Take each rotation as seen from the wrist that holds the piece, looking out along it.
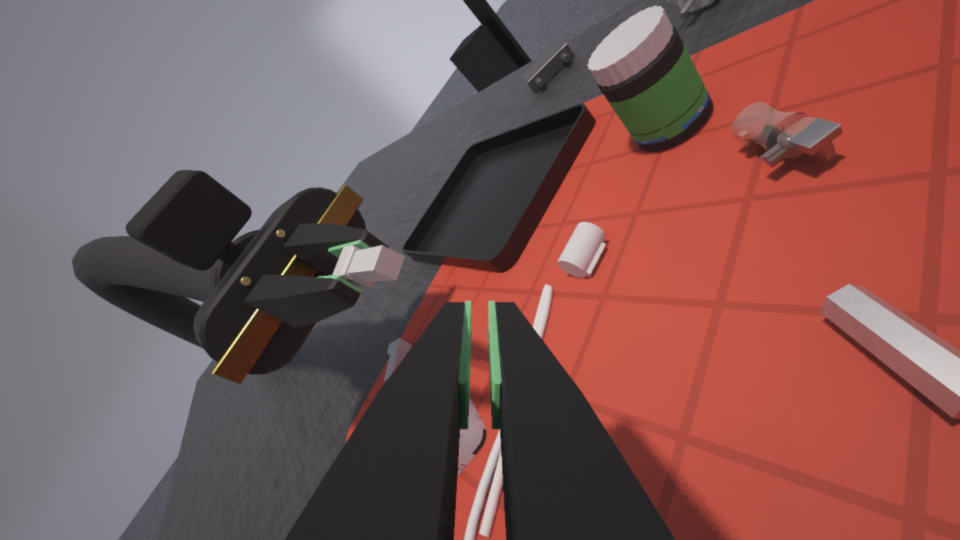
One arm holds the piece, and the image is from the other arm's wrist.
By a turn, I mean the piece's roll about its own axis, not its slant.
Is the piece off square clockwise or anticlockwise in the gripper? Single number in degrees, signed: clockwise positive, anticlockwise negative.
11
